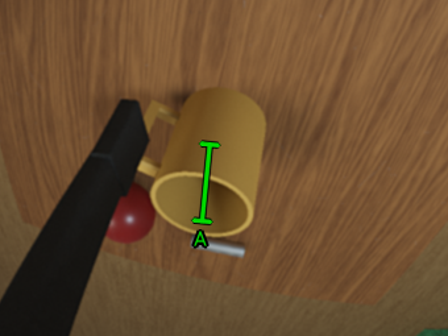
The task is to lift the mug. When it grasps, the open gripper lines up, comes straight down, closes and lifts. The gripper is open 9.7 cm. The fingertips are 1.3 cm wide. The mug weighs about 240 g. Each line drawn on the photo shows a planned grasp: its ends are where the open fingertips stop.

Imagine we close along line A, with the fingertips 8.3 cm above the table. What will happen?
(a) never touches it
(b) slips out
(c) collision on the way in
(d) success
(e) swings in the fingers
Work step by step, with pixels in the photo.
Open fingertips: (202, 221) and (209, 144)
Way in: clear.
The fingers overlap it by 1.8 cm from their tips.
Width at the pads: 7.8 cm
Once gripped, the pads press on it head-on.
Weight: about 240 g
Center of mass: (207, 151), 0.6 cm horizontally from the middle of where it's gripped
The pads can hold that.
Answer: d
